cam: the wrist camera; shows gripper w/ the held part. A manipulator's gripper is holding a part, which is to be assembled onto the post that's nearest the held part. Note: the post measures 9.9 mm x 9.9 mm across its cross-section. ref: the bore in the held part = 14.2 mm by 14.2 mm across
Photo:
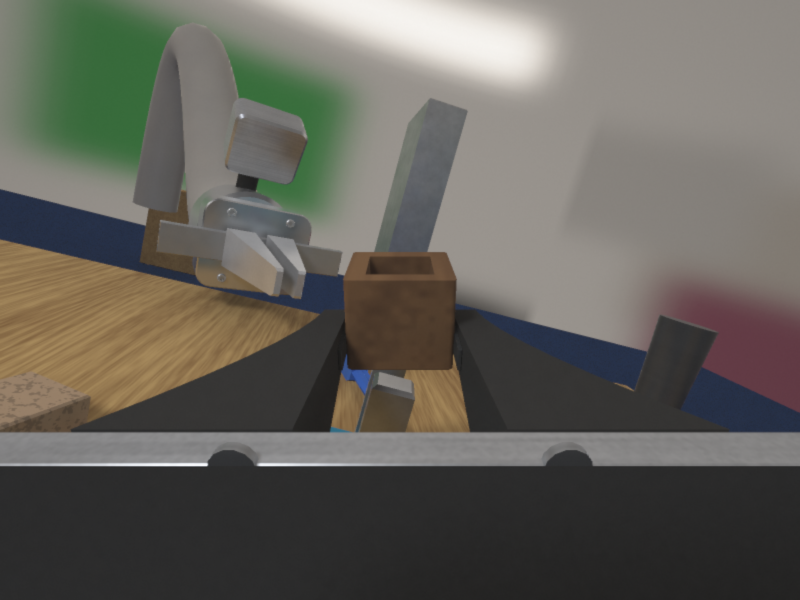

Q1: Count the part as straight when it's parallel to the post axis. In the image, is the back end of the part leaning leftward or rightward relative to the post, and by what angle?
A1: Leftward, 14.3°
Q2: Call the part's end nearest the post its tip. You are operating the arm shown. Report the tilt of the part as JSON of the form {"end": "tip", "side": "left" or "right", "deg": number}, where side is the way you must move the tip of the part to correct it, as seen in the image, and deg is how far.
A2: {"end": "tip", "side": "left", "deg": 14.3}
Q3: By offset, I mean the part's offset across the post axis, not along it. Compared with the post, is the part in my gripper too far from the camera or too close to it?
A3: It's too far from the camera.
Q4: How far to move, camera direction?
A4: 4 mm toward the camera.
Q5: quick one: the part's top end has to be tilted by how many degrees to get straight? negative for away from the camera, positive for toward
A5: -11.5°
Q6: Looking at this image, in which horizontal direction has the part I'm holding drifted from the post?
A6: To the left.
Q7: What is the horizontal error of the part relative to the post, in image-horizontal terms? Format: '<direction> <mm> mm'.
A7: left 1 mm
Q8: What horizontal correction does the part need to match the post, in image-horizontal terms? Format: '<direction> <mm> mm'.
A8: right 1 mm
